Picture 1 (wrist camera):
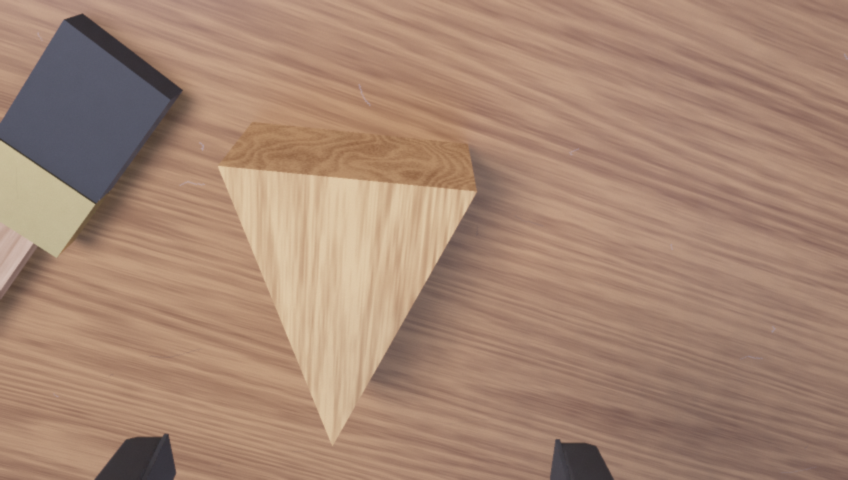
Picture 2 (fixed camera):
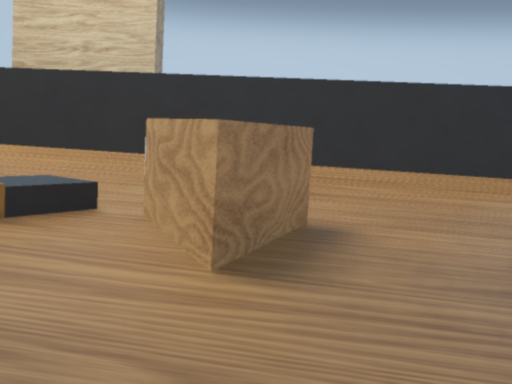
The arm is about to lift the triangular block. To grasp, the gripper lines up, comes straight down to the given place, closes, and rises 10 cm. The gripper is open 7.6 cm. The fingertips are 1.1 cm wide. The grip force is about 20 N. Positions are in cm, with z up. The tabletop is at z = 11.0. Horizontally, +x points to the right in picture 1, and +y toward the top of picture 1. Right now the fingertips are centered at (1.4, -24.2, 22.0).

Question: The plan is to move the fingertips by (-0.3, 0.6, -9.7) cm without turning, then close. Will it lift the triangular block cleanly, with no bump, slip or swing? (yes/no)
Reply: yes

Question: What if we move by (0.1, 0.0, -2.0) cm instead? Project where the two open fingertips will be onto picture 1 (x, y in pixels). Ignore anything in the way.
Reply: (209, 387) and (543, 392)
